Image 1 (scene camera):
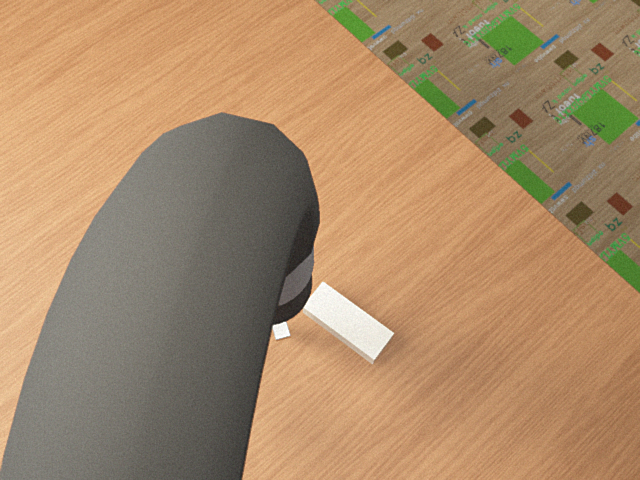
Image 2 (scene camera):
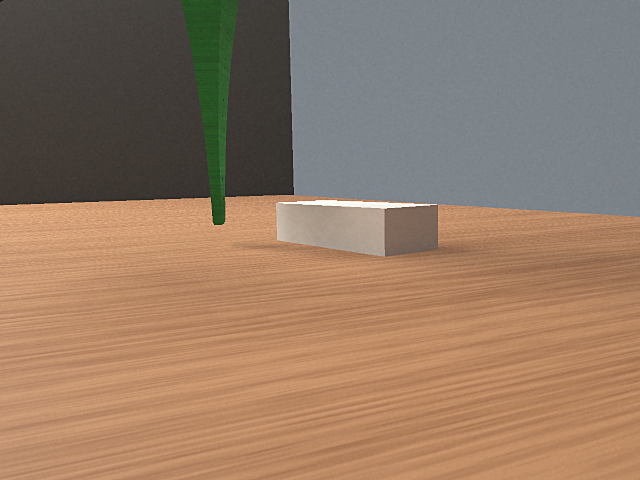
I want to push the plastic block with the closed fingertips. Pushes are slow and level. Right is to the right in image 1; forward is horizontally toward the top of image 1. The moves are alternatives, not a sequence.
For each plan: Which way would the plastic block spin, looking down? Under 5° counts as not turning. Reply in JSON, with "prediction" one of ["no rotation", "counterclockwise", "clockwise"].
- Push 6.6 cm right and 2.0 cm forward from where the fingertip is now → {"prediction": "clockwise"}
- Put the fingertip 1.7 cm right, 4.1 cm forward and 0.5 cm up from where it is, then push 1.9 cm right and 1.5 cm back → {"prediction": "no rotation"}
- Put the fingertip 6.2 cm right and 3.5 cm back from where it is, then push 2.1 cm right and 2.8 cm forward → {"prediction": "counterclockwise"}
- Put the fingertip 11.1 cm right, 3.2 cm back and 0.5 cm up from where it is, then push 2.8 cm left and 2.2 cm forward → {"prediction": "no rotation"}
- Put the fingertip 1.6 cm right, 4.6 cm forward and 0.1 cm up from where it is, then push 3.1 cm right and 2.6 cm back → {"prediction": "no rotation"}
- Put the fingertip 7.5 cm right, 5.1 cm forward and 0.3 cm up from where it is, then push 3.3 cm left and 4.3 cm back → {"prediction": "counterclockwise"}
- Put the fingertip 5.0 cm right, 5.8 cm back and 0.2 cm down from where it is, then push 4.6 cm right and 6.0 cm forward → {"prediction": "counterclockwise"}
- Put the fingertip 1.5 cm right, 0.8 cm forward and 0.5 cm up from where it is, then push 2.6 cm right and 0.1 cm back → {"prediction": "clockwise"}
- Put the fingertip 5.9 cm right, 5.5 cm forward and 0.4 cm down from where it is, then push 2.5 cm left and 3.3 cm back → {"prediction": "counterclockwise"}
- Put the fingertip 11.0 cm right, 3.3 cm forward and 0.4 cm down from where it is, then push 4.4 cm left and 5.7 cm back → {"prediction": "clockwise"}
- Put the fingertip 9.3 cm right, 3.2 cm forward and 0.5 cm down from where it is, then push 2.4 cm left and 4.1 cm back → {"prediction": "clockwise"}
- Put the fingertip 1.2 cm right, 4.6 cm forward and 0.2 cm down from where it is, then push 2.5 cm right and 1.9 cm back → {"prediction": "no rotation"}
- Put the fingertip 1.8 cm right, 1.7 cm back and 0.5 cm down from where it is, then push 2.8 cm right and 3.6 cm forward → {"prediction": "clockwise"}
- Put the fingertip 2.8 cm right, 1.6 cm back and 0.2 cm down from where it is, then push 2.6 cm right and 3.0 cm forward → {"prediction": "clockwise"}
